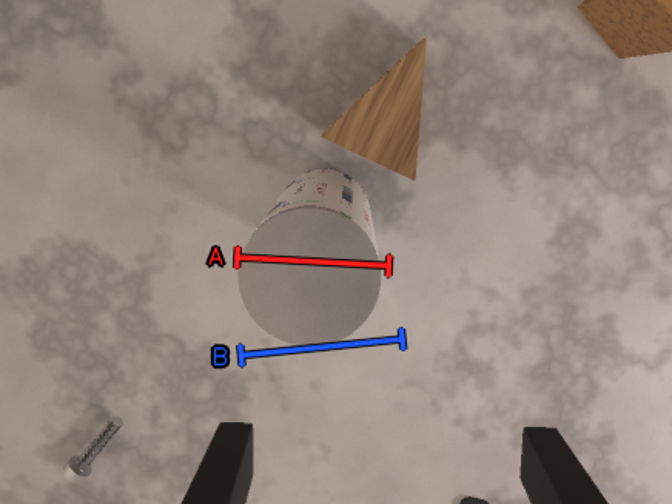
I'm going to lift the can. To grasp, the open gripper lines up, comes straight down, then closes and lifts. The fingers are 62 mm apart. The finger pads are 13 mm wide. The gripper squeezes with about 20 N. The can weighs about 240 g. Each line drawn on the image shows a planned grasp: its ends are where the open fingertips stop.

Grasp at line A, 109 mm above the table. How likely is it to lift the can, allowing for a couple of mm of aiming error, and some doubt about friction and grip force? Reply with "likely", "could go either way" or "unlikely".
likely
